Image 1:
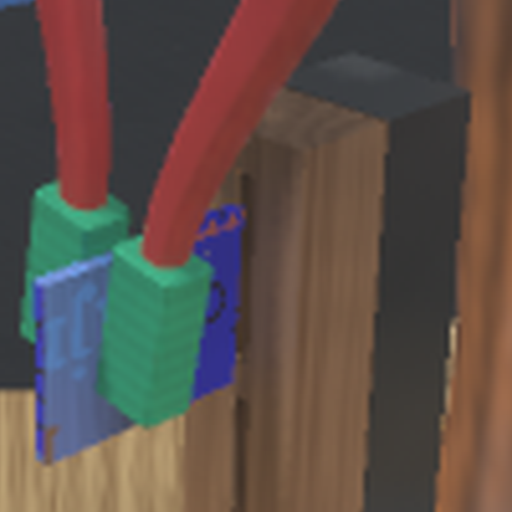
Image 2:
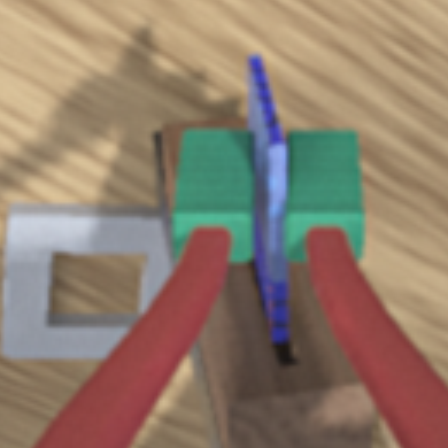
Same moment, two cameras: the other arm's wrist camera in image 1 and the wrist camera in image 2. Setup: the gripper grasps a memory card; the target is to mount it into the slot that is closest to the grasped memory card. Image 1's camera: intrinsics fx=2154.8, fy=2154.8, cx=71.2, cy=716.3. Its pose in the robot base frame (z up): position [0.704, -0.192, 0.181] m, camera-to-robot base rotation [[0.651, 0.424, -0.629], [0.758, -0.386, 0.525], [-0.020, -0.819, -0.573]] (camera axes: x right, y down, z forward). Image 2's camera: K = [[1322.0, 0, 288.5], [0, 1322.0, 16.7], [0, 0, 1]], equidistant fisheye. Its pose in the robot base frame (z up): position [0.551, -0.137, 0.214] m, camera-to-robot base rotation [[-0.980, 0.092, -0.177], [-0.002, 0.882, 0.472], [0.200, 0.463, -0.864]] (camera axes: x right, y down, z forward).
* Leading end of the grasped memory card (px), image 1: (233, 294)
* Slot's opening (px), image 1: (243, 270)
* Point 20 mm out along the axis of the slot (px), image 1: (124, 316)
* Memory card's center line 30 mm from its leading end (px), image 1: (52, 370)
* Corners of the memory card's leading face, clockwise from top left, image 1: (232, 202), (244, 208), (234, 382), (223, 376)
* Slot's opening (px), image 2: (271, 308)
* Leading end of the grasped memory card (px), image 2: (268, 287)
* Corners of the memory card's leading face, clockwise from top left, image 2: (251, 238), (265, 237), (288, 340), (273, 342)
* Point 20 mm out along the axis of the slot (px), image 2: (270, 195)
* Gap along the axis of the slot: 1.6 mm
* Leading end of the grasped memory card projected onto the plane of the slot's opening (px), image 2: (269, 295)
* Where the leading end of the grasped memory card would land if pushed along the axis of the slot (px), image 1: (242, 291)

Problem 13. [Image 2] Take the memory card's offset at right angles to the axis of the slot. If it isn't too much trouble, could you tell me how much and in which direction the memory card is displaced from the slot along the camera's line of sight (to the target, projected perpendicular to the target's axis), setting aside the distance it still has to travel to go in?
2.9 mm away from the camera

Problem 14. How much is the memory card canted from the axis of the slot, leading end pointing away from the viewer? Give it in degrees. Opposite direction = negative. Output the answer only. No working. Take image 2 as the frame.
-0.8

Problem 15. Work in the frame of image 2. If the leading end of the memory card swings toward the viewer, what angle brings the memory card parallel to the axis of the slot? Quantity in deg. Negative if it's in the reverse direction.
-0.8

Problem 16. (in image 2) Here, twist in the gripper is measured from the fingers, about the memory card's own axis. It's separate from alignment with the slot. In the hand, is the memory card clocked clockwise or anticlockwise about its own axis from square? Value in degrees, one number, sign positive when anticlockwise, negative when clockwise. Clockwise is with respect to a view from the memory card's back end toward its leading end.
8.4
